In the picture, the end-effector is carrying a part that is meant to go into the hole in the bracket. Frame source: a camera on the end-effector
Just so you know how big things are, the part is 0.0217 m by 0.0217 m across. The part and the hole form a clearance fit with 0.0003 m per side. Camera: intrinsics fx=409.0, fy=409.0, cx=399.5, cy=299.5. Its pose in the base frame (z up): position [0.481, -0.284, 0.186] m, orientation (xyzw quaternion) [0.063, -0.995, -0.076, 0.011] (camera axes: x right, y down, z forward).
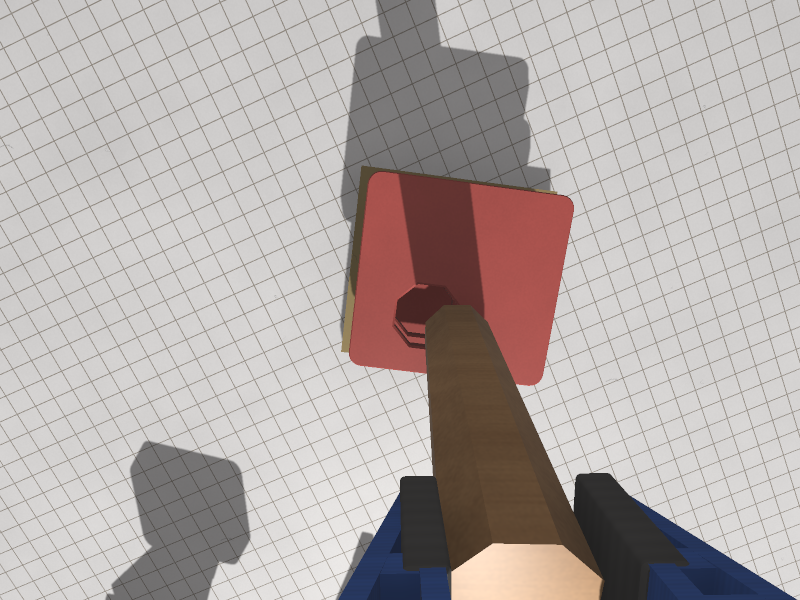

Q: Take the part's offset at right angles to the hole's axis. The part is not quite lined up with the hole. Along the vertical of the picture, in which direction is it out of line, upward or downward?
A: Downward

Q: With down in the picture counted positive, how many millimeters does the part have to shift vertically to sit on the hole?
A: -6 mm

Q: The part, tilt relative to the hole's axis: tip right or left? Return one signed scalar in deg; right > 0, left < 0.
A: 2.5

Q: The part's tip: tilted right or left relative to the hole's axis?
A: Right

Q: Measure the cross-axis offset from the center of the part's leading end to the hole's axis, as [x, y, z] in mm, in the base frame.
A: [10.8, -4.4, 0.0]

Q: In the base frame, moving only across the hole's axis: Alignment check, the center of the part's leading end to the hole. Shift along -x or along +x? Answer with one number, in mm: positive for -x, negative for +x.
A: -11

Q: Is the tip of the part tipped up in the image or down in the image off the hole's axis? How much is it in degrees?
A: 10.3 degrees up

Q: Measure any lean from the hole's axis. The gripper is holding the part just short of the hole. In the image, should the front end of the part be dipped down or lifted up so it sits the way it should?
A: down

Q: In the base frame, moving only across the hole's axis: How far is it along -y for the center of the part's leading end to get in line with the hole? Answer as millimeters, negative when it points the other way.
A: 4

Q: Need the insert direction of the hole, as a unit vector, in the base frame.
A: [0.00, 0.00, -1.00]

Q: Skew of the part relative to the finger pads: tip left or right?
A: Right

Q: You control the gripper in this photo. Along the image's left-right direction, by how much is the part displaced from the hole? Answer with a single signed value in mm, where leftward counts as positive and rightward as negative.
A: -10 mm

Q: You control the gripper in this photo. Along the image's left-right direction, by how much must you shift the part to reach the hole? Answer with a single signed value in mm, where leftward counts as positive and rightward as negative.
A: +10 mm

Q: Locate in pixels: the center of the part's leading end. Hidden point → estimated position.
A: [456, 334]

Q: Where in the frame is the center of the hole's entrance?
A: [427, 316]

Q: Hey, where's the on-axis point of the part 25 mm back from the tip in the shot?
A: [464, 368]

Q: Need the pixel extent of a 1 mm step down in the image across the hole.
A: 2.8

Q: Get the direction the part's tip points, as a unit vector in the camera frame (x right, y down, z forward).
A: [0.03, -0.33, 0.94]

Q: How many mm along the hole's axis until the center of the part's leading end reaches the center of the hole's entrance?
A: Can't tell exactly from nearly end-on: probably 0 to 8 mm. A look from the side would settle it.

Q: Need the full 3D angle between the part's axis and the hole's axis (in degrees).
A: 10.6
